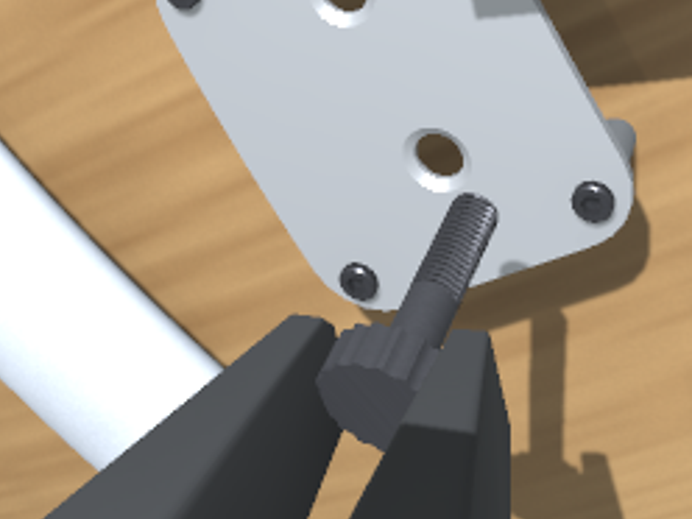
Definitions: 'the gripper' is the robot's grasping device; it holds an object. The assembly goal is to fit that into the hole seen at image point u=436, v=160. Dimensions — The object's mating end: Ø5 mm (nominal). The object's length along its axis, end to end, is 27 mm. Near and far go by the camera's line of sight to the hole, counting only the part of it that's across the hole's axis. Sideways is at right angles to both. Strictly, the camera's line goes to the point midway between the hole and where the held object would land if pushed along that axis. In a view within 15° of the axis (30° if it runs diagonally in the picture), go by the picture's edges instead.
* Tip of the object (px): (476, 210)
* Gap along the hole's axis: 17 mm
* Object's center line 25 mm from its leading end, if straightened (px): (401, 361)
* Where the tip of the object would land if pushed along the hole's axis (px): (516, 131)
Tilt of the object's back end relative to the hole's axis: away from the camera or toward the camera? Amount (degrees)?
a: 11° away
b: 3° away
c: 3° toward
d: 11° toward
a
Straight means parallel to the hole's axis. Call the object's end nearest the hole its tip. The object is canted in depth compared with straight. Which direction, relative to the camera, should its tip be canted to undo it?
Away from the camera
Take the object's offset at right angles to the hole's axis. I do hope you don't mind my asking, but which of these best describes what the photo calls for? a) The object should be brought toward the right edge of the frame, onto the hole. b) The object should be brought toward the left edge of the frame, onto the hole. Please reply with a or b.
b
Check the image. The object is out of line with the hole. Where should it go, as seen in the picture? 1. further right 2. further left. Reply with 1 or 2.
2
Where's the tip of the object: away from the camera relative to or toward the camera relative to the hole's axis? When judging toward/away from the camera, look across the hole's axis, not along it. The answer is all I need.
Toward
